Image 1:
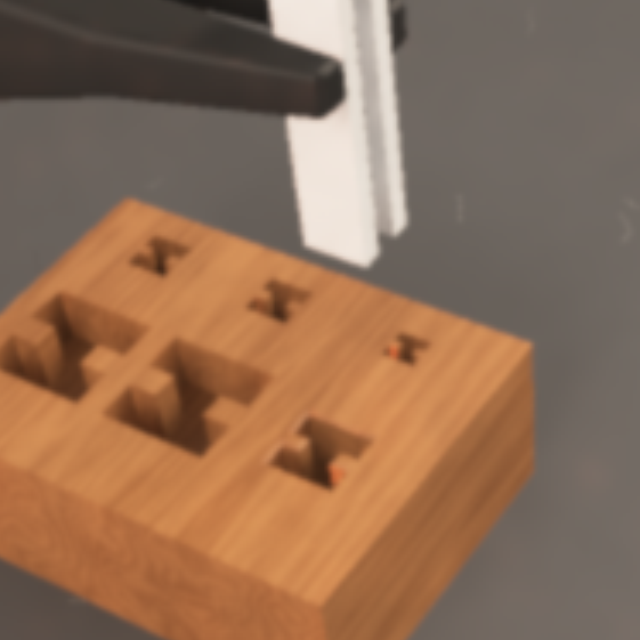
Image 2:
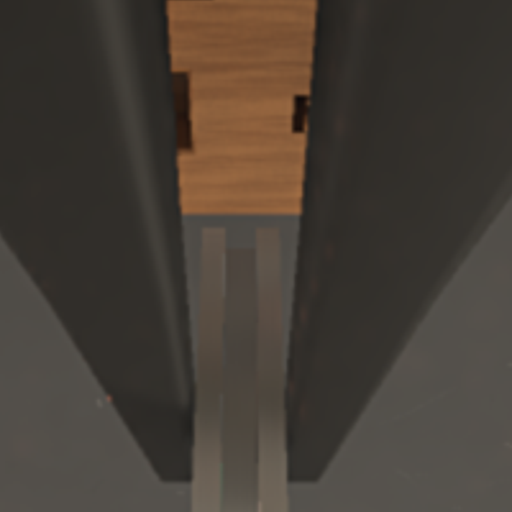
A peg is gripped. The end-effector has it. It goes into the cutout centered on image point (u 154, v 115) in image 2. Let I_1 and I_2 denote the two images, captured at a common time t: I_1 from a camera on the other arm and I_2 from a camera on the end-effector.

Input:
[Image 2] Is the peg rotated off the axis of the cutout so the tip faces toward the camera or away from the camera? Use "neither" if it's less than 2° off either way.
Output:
neither
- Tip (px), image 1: (355, 237)
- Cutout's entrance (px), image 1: (319, 449)
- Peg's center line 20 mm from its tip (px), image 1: (345, 148)
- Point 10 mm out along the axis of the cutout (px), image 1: (313, 414)
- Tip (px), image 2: (240, 258)
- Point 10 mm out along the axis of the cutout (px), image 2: (151, 145)
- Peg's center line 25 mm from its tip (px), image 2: (240, 363)
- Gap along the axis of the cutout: 40.7 mm
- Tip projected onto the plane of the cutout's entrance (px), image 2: (241, 120)
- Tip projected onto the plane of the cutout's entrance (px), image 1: (374, 394)
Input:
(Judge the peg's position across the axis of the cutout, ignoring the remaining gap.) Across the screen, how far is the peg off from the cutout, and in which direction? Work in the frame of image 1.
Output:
12.3 mm to the right
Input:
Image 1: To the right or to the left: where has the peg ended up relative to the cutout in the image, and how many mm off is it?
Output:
To the right, 12.3 mm
